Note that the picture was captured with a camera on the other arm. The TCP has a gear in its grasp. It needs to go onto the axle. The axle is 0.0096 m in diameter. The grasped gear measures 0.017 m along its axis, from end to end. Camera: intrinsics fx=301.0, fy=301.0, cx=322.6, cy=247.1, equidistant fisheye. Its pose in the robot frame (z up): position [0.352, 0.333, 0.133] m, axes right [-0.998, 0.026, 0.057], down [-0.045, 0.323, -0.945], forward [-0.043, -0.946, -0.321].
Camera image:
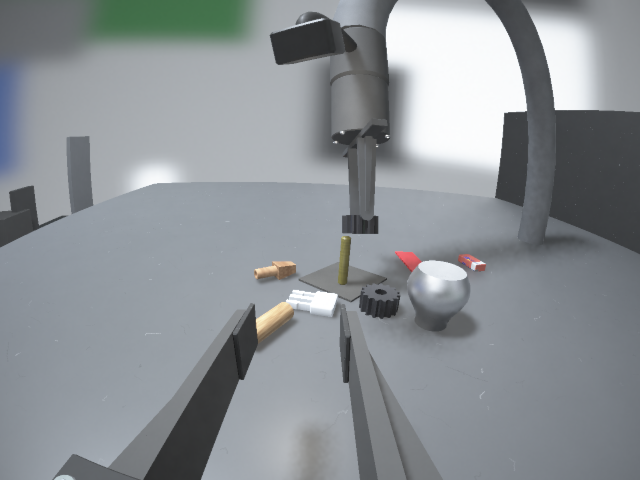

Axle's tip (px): (346, 236)
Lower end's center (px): (360, 233)
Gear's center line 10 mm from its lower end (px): (360, 222)
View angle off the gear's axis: 89°
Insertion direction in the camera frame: [-0.06, 0.95, 0.32]
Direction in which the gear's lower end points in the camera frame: [-0.01, 1.00, 0.07]
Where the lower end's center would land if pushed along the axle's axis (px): (359, 238)
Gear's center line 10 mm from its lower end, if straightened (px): (361, 223)

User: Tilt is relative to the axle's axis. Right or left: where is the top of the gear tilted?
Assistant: left

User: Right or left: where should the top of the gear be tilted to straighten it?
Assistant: right

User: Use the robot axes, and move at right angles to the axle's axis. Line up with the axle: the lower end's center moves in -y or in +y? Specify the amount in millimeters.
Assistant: Can't tell exactly from this view: somewhere between 13 mm -y and 1 mm +y. A closer look or another angle would help.

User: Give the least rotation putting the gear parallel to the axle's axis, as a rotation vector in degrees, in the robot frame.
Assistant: [-15, -2, 0]

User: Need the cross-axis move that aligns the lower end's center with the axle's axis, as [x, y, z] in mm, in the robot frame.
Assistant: [12.8, -1.6, 0.0]

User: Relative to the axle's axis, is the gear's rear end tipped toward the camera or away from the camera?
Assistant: Away

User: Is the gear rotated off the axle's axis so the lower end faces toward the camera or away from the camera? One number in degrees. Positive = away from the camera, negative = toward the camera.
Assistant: -14

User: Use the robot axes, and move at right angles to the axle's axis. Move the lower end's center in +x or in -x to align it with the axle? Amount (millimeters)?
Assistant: +x, 13 mm
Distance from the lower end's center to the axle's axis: 13 mm
